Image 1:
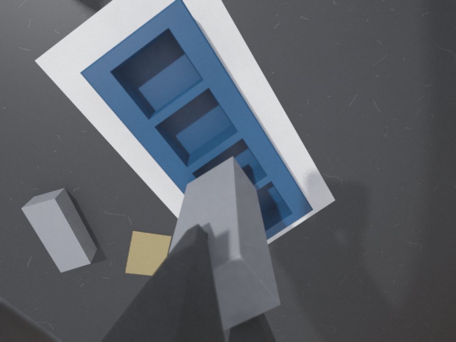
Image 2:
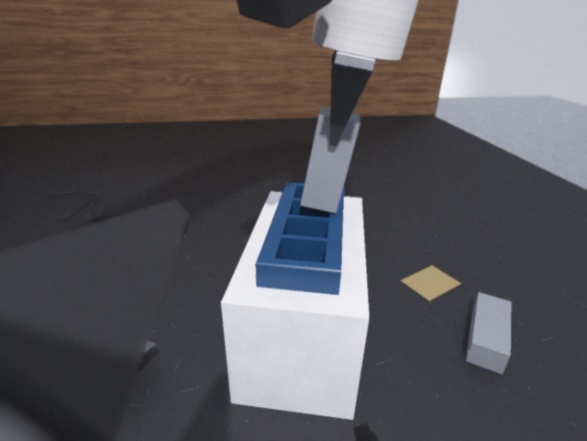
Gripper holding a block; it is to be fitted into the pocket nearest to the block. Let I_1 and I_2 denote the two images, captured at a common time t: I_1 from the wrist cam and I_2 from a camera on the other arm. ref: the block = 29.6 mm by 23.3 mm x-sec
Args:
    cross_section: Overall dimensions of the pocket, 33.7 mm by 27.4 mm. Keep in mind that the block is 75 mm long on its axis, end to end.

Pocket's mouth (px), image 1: [230, 174]
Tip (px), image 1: [221, 186]
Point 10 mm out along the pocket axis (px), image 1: [233, 181]
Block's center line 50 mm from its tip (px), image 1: [220, 246]
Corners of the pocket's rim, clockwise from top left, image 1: [191, 173], [242, 138], [267, 175], [219, 207]
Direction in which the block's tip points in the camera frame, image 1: [-0.01, -0.41, 0.91]
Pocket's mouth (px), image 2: [310, 208]
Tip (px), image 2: [319, 202]
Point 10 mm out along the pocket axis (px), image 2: [310, 197]
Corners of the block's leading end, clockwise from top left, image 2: [303, 192], [337, 200], [335, 213], [300, 205]
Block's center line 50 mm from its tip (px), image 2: [332, 146]
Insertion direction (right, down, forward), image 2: [-0.02, 0.87, 0.49]
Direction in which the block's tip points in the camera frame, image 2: [-0.17, 0.83, 0.53]
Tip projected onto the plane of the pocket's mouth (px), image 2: [318, 209]
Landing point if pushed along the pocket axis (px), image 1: [220, 182]
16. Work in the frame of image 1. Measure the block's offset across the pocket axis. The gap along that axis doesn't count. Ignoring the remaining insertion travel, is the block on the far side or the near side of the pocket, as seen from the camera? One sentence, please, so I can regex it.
It is on the far side.
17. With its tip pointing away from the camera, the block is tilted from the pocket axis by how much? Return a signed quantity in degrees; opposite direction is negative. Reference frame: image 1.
0
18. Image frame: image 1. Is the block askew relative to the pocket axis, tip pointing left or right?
Right
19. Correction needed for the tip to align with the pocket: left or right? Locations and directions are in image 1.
Right
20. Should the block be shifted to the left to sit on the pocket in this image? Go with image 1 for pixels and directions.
No
